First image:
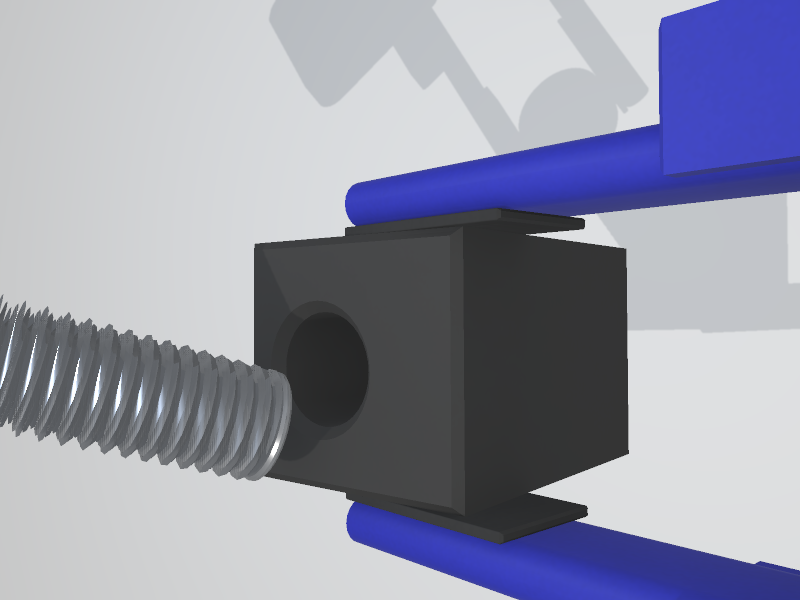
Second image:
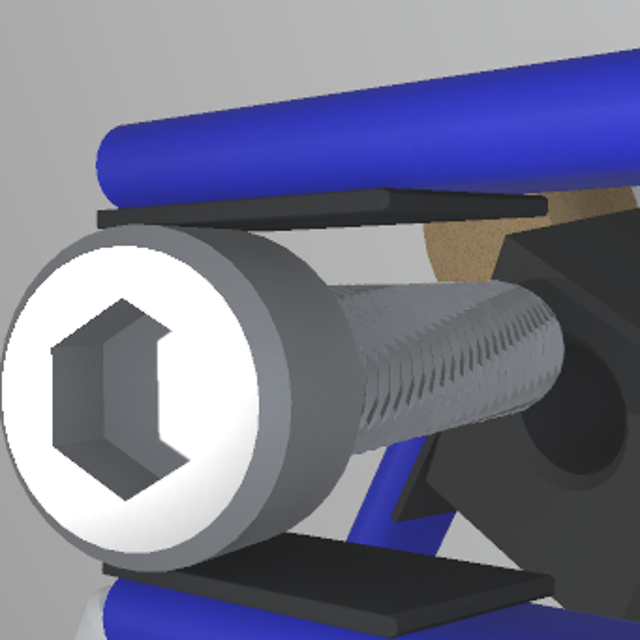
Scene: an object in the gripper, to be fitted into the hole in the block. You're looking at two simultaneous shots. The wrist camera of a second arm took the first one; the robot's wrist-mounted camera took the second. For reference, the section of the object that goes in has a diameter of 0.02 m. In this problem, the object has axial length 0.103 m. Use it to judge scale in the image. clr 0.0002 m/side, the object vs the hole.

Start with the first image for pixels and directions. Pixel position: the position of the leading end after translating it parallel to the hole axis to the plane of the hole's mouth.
[292, 422]
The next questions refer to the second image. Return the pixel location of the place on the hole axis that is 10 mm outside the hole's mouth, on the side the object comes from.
[515, 425]
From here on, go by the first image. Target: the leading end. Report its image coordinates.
[267, 426]
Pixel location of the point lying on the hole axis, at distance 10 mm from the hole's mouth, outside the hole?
[274, 374]
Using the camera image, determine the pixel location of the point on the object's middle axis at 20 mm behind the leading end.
[156, 399]
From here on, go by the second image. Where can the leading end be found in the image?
[501, 347]
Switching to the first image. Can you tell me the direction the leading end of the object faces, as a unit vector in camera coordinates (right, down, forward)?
[0.83, 0.30, 0.48]
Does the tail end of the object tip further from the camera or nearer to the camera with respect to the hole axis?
Further
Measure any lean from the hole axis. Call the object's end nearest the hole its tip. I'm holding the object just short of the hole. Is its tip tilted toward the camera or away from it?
Toward the camera.
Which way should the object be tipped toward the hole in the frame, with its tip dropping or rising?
rising
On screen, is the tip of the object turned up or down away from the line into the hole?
down
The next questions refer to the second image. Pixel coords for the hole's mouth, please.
[561, 410]
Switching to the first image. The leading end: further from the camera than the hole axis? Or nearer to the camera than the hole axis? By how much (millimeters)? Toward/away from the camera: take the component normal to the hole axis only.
7.9 mm further
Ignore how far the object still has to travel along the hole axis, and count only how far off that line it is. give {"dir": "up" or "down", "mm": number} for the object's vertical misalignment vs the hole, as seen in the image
{"dir": "down", "mm": 8.6}
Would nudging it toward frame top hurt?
No
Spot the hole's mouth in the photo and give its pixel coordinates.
[317, 370]
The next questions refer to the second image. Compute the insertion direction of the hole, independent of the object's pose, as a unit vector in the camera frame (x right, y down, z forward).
[0.81, -0.15, 0.56]
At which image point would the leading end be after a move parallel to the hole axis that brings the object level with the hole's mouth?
[528, 340]
